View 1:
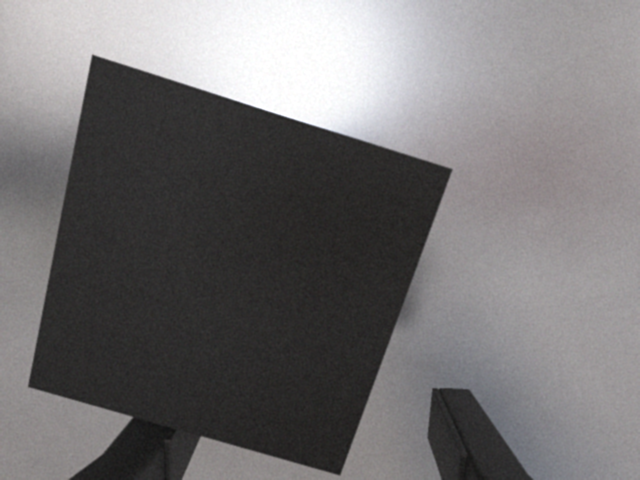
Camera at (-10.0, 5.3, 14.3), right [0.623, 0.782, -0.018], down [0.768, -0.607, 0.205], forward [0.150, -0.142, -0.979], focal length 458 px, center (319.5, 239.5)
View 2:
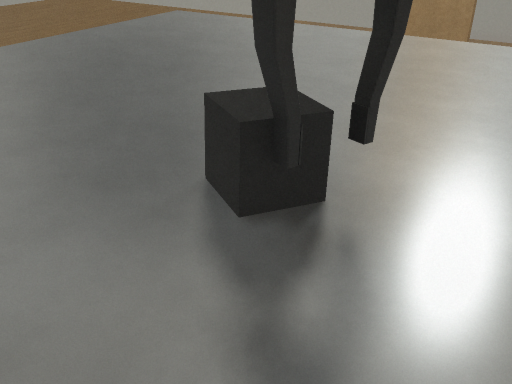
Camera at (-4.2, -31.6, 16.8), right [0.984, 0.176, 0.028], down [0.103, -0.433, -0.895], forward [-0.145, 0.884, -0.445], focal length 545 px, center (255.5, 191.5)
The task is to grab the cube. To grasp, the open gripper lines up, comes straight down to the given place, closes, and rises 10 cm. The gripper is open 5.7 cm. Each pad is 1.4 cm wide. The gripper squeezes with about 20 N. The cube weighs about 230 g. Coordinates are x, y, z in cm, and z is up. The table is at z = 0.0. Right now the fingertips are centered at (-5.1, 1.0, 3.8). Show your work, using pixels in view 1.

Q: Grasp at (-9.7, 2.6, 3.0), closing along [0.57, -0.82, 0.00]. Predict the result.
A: Open fingertips: (226, 324) and (284, 110)
Their height above the table: 3.0 cm
Way in: a finger hits the cube at (220, 405).
Answer: A finger hits the cube on the way in.
